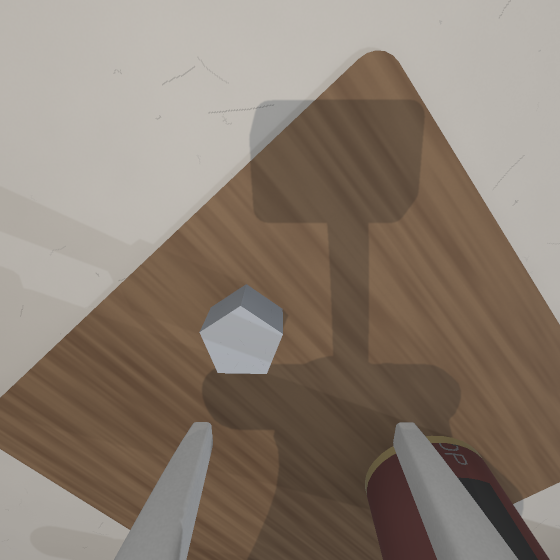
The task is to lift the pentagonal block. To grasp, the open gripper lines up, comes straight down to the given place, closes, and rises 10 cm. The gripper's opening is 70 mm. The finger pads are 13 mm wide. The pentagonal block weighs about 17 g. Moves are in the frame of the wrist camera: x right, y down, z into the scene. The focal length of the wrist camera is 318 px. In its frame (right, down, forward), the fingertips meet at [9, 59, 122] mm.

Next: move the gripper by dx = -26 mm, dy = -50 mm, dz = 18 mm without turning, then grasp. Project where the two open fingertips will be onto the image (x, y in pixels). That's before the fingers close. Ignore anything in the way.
[162, 300] and [321, 300]

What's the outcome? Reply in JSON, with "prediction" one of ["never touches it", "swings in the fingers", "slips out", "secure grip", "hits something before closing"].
{"prediction": "slips out"}

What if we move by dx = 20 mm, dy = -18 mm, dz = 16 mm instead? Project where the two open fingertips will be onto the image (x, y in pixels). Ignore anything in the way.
[265, 375] and [427, 375]

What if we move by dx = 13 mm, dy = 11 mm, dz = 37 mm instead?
[254, 420] and [394, 420]

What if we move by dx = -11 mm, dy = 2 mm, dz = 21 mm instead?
[196, 415] and [352, 416]

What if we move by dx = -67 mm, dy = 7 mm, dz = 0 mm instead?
[36, 451] and [218, 451]

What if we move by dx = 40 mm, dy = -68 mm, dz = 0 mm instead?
[315, 255] and [498, 255]

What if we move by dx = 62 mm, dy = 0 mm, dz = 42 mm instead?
[350, 394] and [485, 394]

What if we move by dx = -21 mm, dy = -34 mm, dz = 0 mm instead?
[157, 345] and [339, 345]

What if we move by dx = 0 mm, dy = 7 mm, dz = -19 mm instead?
[199, 483] and [415, 483]
